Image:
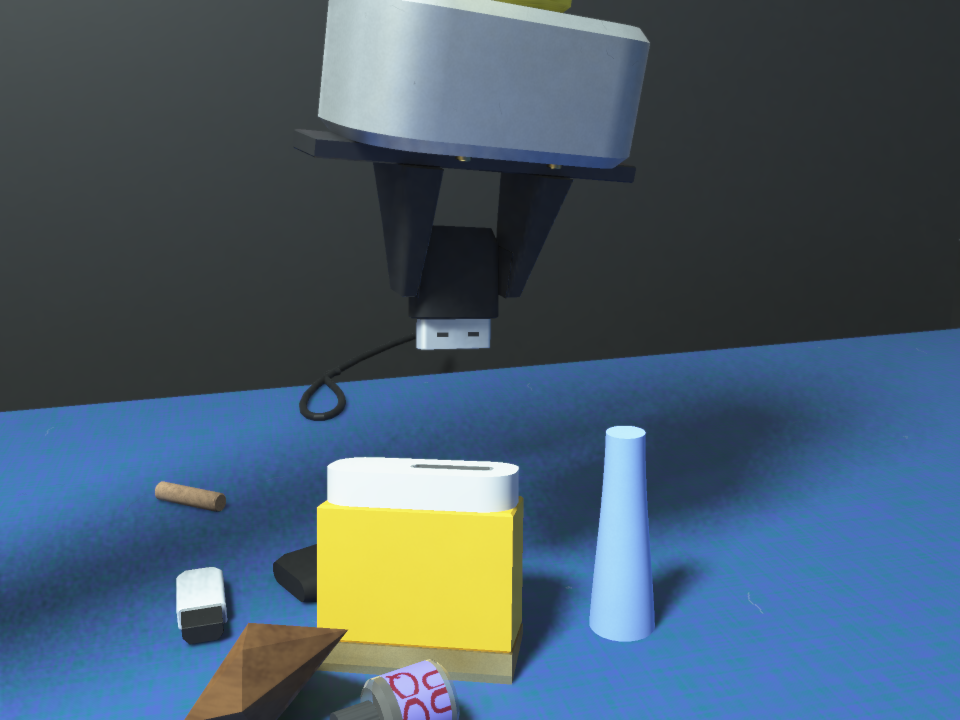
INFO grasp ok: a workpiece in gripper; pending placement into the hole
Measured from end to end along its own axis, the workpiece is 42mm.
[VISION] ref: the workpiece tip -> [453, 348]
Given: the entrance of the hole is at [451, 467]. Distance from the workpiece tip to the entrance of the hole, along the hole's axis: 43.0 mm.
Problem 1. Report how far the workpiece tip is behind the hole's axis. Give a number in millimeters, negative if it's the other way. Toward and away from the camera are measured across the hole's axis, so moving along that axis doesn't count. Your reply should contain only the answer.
-3

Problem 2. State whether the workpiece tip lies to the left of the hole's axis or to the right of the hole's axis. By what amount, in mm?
0 mm

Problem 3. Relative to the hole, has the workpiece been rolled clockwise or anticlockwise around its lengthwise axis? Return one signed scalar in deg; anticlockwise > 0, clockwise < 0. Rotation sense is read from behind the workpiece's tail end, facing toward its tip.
39

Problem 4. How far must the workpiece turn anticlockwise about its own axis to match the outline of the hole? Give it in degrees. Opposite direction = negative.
-39

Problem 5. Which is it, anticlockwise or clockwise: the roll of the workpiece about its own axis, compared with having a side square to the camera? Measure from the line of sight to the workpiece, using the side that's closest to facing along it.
anticlockwise

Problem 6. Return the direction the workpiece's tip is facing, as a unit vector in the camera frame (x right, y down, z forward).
[-0.01, 1.00, 0.07]

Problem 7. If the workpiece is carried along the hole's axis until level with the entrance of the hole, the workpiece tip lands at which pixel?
[452, 468]

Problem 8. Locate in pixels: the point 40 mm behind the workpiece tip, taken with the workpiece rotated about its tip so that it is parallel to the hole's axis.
[454, 234]

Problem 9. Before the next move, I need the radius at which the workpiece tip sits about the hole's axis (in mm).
3 mm
